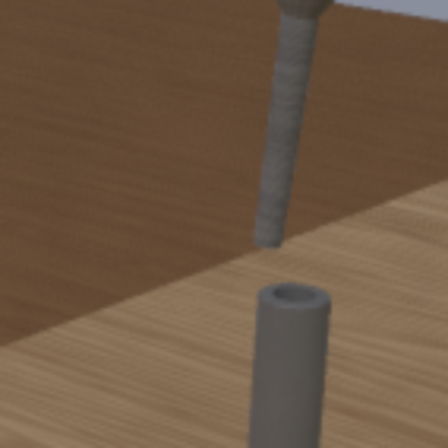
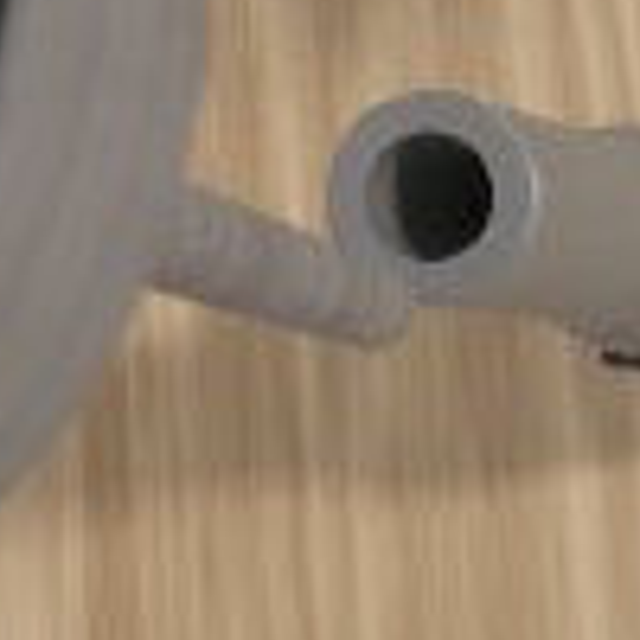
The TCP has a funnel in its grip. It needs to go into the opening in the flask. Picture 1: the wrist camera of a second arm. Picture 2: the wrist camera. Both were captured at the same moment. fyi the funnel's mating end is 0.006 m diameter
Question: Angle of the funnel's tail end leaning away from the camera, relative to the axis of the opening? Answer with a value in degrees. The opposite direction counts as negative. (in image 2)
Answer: 1
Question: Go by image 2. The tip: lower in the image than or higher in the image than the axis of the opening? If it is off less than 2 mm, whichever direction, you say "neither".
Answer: lower
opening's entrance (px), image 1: (294, 294)
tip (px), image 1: (267, 243)
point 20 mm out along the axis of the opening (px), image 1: (303, 176)
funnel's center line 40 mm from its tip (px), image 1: (301, 6)
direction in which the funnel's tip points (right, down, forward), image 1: [-0.12, 0.92, 0.37]
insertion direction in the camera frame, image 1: [-0.05, 0.95, 0.32]
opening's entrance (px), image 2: (427, 196)
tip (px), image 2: (370, 306)
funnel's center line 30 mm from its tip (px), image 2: (109, 213)
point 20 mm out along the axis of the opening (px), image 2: (275, 165)
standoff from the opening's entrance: 7.0 mm
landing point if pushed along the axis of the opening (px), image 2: (421, 312)
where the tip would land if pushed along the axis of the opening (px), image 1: (265, 284)
